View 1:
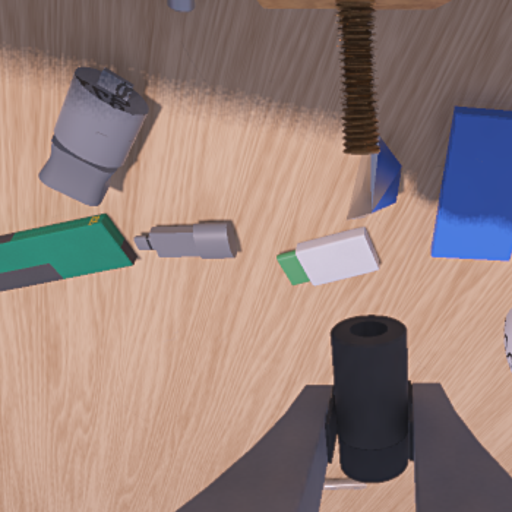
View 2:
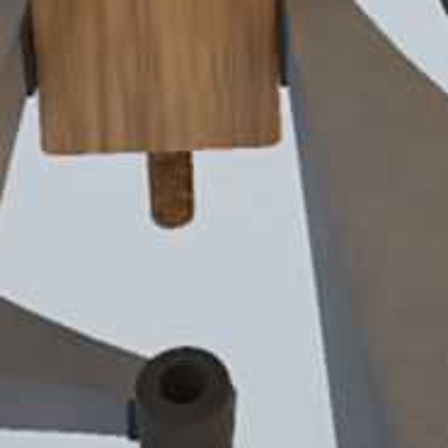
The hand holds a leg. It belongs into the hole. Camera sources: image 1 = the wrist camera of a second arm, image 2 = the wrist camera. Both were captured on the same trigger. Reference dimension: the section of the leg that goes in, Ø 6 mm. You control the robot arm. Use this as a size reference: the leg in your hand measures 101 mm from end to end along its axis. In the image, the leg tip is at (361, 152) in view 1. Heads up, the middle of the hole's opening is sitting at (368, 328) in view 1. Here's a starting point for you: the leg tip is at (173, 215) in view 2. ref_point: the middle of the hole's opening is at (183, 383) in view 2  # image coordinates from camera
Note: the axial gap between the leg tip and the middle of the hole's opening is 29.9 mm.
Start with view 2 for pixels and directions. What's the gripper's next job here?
It's lined up and straight, so push it straight in.
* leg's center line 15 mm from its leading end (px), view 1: (357, 42)
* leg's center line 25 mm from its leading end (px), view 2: (163, 48)
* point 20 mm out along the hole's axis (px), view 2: (176, 274)
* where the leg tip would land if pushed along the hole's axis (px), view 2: (183, 383)
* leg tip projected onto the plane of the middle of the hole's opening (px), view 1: (368, 328)
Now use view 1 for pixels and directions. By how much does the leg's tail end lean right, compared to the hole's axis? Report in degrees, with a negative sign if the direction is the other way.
0
